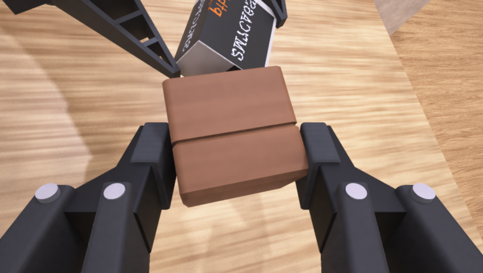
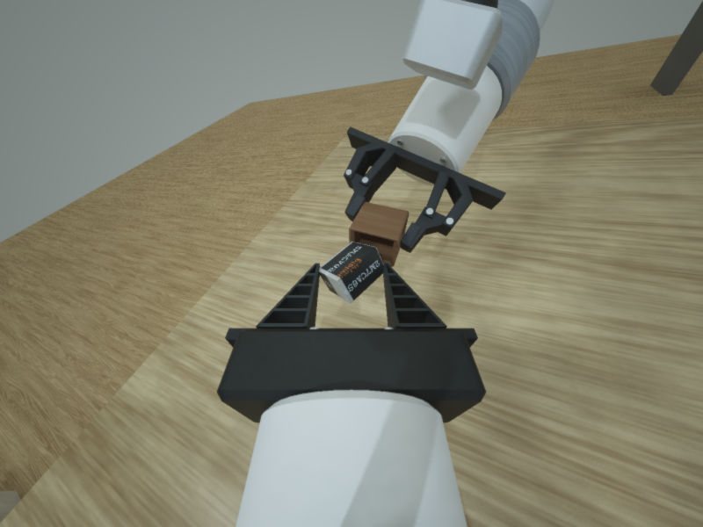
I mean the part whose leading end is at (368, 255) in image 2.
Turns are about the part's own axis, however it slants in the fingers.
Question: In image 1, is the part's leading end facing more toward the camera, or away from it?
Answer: Toward
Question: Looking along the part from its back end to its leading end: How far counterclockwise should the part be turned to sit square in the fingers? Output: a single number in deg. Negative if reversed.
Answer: -35.5
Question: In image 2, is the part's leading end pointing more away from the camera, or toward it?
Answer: Away
